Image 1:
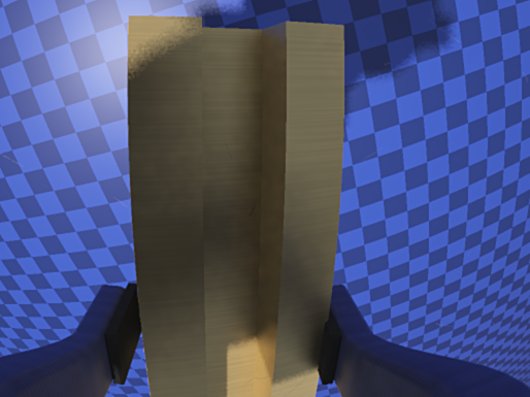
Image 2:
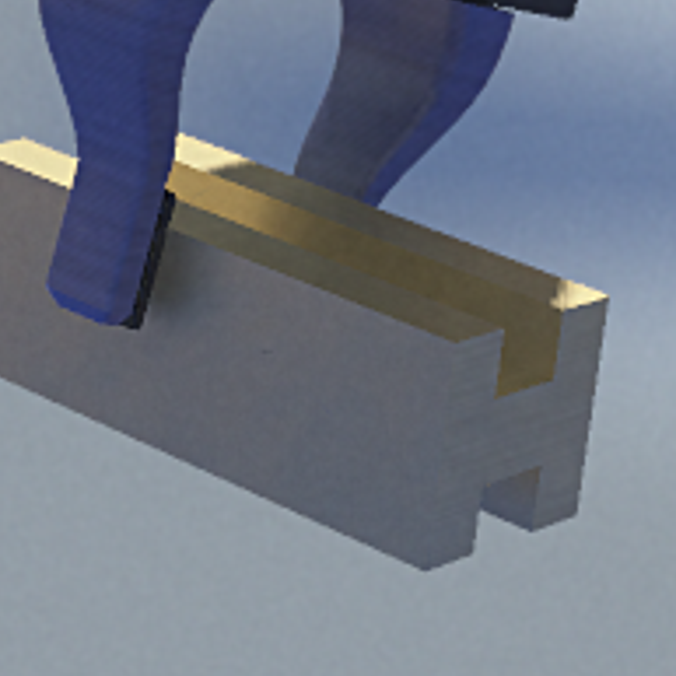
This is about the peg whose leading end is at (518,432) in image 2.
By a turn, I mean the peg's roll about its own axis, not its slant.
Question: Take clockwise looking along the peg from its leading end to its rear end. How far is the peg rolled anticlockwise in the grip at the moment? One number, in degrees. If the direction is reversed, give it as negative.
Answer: 15
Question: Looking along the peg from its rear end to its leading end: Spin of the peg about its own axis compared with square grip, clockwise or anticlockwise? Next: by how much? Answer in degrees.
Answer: clockwise, 15 degrees
